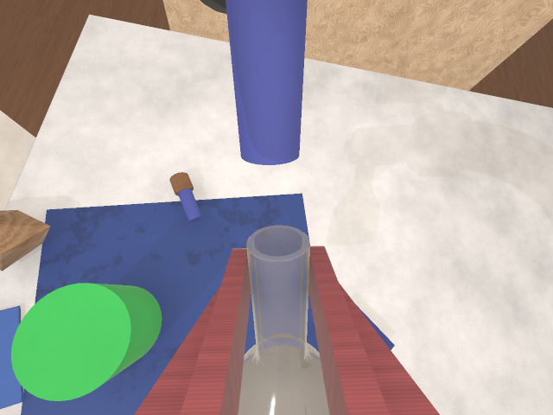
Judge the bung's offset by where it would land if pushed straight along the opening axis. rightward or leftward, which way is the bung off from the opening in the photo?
leftward
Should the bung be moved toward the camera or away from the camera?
away from the camera
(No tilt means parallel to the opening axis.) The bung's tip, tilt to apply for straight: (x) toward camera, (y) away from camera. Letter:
x
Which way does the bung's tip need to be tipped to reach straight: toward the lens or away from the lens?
Toward the lens, by 2°.
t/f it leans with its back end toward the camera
true
